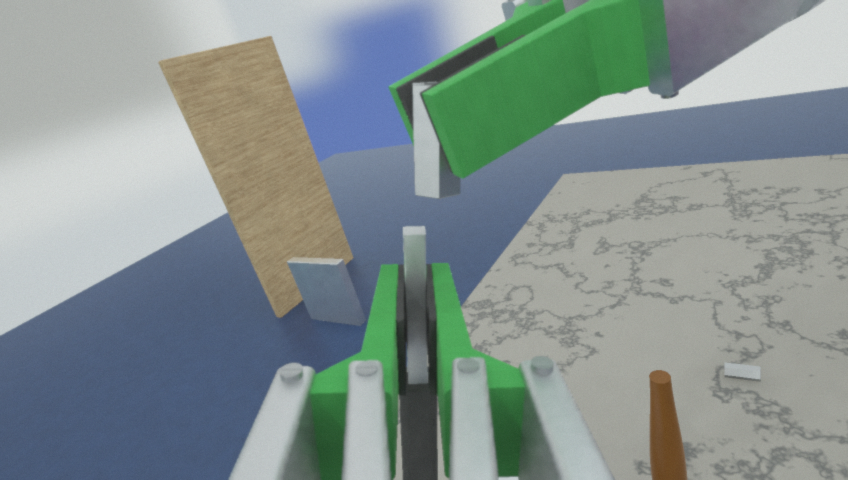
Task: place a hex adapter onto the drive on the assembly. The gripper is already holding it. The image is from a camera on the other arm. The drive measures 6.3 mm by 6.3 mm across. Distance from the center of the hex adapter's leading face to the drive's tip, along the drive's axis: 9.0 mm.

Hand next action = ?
Shift the hex adapter 6.8 mm left and 8.3 mm towards the camera. Then push it straight on.
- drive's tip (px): [414, 230]
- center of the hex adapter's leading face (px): [437, 191]
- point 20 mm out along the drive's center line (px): [412, 161]
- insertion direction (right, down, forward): [0.01, 0.92, 0.39]
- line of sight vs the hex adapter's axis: 72.9°
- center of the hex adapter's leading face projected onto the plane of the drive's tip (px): [437, 220]
